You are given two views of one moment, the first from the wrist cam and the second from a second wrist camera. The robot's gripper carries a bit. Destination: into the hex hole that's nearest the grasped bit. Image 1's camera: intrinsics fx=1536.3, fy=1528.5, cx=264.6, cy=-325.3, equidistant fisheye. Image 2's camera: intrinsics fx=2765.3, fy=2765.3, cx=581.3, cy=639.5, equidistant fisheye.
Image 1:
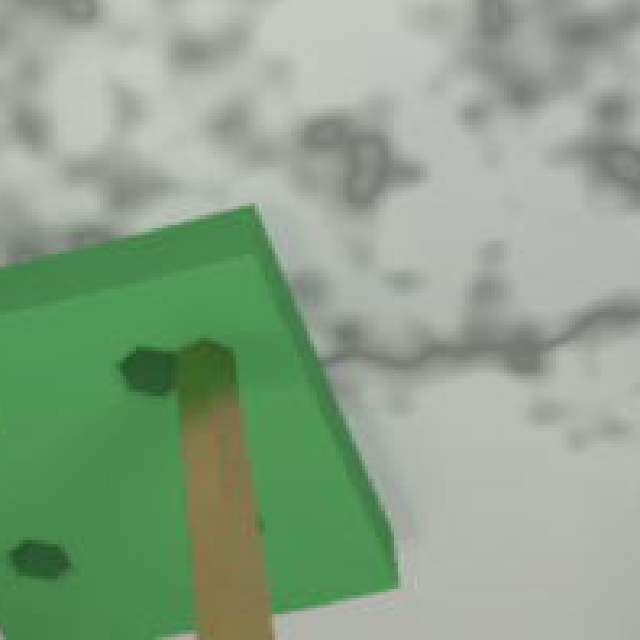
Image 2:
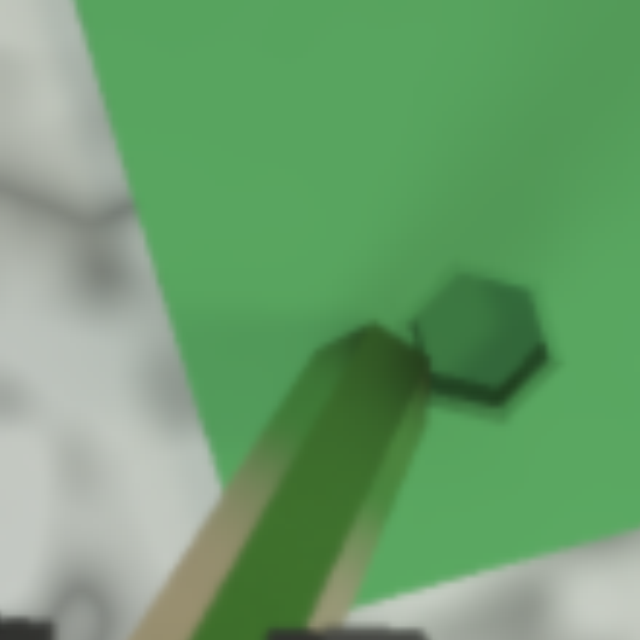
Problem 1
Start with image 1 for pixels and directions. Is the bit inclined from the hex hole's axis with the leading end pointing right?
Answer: No
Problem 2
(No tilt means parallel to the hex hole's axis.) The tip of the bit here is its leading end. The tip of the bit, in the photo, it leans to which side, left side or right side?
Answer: left
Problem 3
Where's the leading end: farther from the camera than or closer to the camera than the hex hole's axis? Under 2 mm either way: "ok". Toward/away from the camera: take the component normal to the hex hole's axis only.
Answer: Closer
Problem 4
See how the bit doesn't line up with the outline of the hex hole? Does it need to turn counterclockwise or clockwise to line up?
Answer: counterclockwise
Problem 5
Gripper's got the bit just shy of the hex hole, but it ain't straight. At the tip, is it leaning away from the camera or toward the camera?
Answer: Away
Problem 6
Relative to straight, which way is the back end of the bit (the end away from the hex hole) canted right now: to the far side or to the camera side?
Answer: Camera side
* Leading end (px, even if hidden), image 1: [204, 362]
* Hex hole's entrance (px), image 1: [152, 375]
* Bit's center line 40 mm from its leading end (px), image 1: [227, 575]
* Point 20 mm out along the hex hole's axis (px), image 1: [142, 483]
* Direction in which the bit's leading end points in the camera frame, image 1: [-0.09, -0.15, 0.99]
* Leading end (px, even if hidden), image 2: [372, 384]
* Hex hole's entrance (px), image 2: [479, 342]
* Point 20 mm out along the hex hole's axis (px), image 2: [482, 390]
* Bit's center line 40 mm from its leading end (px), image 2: [272, 575]
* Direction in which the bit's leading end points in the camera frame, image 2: [0.05, -0.31, 0.95]
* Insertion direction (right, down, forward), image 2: [-0.04, -0.24, 0.97]
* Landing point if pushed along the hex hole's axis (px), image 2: [372, 383]
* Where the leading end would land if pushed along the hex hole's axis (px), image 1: [204, 359]
